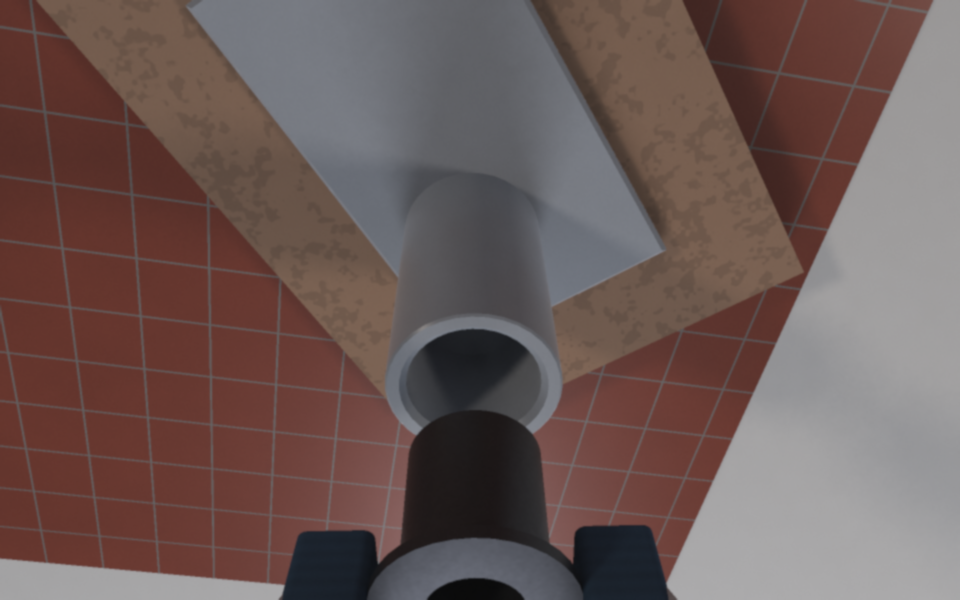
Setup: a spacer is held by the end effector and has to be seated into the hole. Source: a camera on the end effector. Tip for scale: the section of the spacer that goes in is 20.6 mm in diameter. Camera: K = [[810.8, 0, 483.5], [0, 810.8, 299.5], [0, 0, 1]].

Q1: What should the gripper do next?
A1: It's lined up and straight, so push it straight in.

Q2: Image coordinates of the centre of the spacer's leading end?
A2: (474, 460)

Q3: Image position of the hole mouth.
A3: (473, 388)

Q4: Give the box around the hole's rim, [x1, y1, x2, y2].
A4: [405, 333, 541, 438]

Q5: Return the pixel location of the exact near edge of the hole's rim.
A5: (473, 332)

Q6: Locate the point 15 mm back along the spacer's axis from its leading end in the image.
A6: (475, 537)

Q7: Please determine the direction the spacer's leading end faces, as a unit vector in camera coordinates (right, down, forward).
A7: [-0.01, -0.55, 0.83]

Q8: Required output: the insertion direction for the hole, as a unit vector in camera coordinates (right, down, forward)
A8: [-0.02, -0.55, 0.83]

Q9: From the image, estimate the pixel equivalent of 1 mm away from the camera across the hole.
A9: 4.4

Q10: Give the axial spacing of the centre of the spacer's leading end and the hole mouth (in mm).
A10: 19

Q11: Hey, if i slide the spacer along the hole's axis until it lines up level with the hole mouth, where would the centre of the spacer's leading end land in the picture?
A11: (473, 383)
